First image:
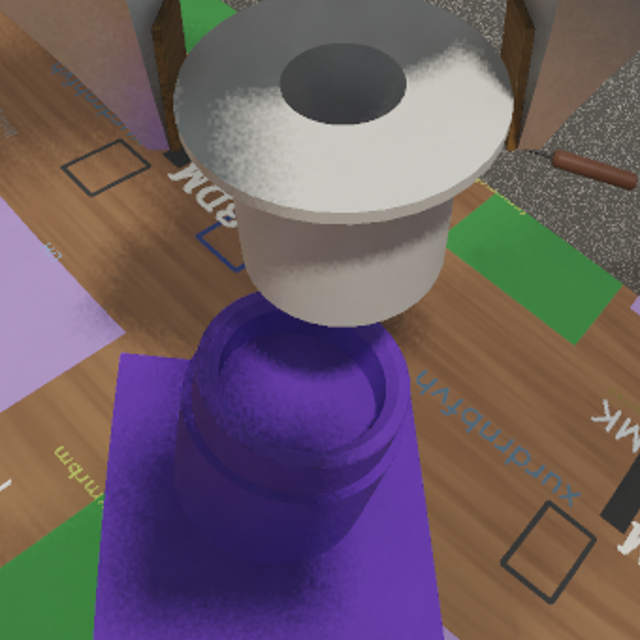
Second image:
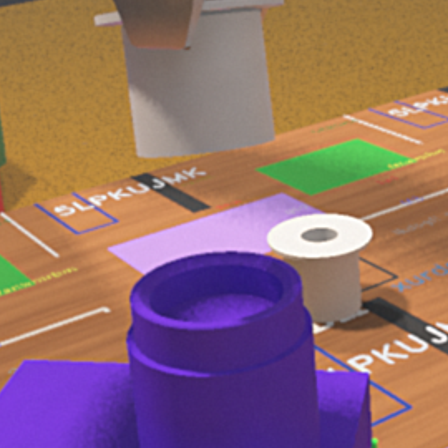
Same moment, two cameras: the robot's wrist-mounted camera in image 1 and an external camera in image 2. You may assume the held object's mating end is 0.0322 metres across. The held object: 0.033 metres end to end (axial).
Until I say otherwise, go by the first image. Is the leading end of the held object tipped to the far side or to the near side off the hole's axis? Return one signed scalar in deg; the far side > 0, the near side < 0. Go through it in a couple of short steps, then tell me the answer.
If it were straight, the held object would be seen about 46° from end-on
It's seen about 38° from end-on
Its top leans 46 - 38 = 8° to the near side, so its leading end points to the far side
So: 8

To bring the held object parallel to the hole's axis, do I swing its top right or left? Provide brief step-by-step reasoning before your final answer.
Leading end at (343, 239)
30 mm back along its center line: (343, 97)
If it were straight, that would be at (393, 86)
The difference has a component of 43.9 px left
At about 7.61 px/mm, that's 43.9 / 7.61 = 5.8 mm
Its top leans asin(5.8 / 30) = 11° that way, so its leading end points right
So: Right
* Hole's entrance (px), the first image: (305, 370)
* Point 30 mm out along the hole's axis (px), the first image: (339, 268)
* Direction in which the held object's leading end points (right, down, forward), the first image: [0.00, 0.65, 0.76]
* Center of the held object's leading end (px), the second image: (206, 146)
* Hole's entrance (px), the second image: (215, 286)
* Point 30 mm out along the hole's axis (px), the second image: (204, 170)
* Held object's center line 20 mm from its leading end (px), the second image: (196, 61)
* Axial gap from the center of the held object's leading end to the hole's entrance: 35.8 mm
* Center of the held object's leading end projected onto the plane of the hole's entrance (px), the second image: (219, 285)
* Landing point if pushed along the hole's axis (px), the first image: (302, 366)
